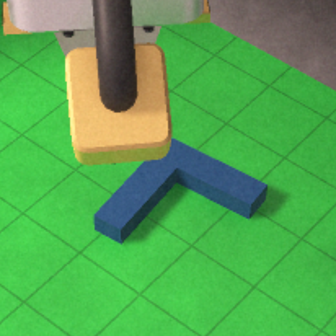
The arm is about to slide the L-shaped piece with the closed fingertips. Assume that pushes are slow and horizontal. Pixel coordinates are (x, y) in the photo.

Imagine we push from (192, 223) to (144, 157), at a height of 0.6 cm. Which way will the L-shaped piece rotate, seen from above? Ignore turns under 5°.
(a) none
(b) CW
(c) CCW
b
